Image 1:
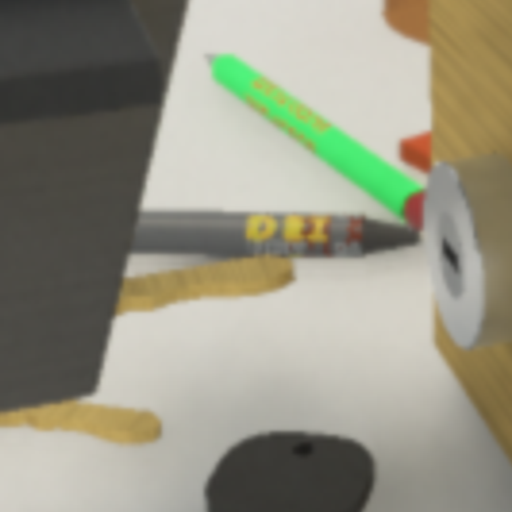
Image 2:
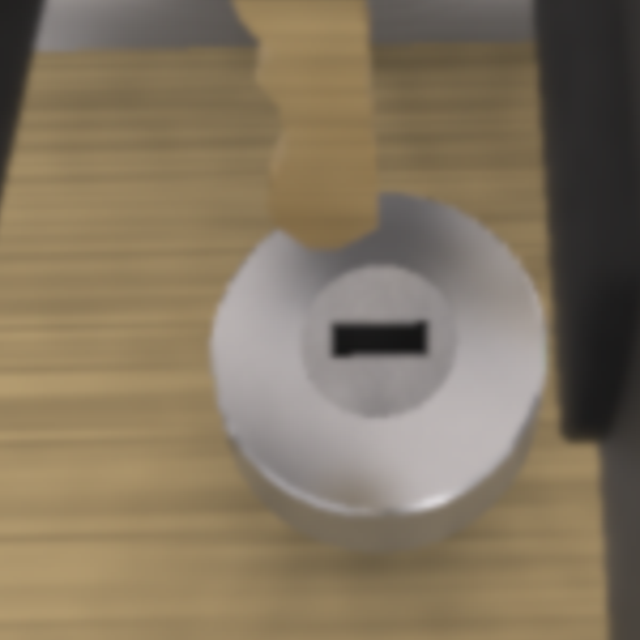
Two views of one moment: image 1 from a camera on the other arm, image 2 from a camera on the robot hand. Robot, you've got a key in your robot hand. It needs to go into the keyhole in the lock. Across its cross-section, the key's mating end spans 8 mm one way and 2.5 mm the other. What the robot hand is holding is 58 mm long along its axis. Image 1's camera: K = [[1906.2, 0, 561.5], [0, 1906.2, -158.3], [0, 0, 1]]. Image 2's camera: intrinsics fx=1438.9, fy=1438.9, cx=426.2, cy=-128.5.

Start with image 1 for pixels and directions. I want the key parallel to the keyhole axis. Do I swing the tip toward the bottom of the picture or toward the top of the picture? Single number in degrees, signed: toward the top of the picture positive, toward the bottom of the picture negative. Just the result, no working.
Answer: 0
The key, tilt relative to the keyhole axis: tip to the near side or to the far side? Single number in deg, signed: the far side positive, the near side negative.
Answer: 0
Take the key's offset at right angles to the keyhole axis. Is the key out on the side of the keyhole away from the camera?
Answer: No
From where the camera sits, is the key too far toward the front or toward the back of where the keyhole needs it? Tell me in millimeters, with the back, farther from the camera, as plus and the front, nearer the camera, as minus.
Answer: -4.7 mm
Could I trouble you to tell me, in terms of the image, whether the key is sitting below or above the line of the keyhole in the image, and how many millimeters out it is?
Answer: Above, 1.6 mm
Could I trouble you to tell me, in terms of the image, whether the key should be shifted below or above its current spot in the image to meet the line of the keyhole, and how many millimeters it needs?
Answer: Below, 1.6 mm
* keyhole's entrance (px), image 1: (450, 254)
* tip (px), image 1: (293, 270)
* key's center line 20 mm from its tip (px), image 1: (161, 292)
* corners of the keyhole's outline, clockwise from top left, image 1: (442, 234), (459, 257), (459, 275), (442, 252)
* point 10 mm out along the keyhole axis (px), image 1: (390, 265)
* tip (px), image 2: (323, 232)
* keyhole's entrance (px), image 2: (379, 339)
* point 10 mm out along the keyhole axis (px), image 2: (376, 288)
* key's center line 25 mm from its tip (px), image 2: (301, 33)
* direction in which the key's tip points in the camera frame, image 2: [0.00, 0.67, 0.74]
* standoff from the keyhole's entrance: 26.3 mm
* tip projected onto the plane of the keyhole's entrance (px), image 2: (339, 378)
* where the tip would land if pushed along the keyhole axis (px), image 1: (457, 243)
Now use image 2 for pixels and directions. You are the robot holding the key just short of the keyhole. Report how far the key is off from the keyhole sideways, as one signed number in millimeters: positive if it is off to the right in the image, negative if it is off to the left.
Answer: -3.7 mm
